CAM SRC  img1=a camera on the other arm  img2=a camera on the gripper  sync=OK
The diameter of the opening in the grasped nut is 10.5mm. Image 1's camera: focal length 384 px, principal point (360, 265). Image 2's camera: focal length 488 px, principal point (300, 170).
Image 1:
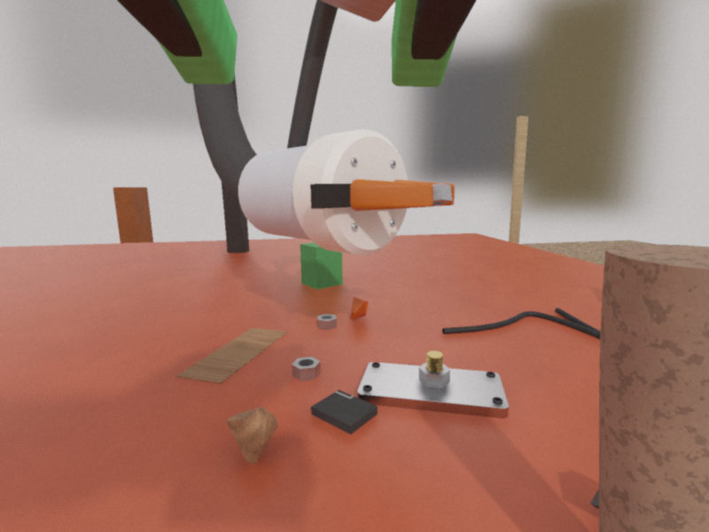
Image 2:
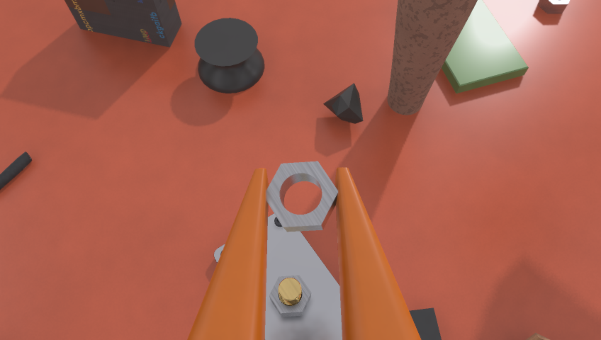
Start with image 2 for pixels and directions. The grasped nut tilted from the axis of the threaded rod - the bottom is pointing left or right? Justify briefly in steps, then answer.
Bottom at (303, 200)
10 mm back along its center line: (300, 192)
If it were straight, that would be at (303, 183)
The difference has a component of 3.8 px left
At about 4.12 px/mm, that's 3.8 / 4.12 = 0.9 mm
Its back end leans asin(0.9 / 10) = 5° that way, so its bottom points right
Answer: Right
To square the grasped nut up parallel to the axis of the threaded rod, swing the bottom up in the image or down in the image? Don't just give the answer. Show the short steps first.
Bottom at (303, 200)
10 mm back along its center line: (300, 192)
If it were straight, that would be at (303, 183)
The difference has a component of 8.1 px down in the image
At about 3.71 px/mm, that's 8.1 / 3.71 = 2.2 mm
Its back end leans asin(2.2 / 10) = 13° that way, so its bottom points up in the image
Answer: Down
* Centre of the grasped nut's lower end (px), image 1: (434, 203)
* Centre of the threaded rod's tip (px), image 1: (434, 354)
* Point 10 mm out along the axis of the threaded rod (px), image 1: (435, 338)
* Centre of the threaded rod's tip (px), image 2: (289, 288)
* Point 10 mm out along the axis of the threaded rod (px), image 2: (289, 282)
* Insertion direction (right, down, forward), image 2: [0.01, 0.47, 0.88]
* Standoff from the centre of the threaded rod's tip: 87.9 mm
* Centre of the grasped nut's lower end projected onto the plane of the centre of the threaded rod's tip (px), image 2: (304, 286)
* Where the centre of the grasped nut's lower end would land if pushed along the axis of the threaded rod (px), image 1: (429, 357)
